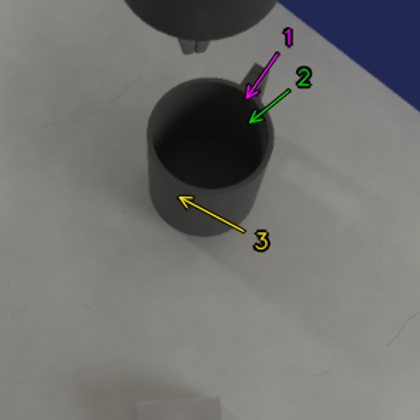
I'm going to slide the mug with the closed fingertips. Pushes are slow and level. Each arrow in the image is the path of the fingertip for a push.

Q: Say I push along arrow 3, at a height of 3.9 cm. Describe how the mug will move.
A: It slides, and turns clockwise by about 35° (seen from above).
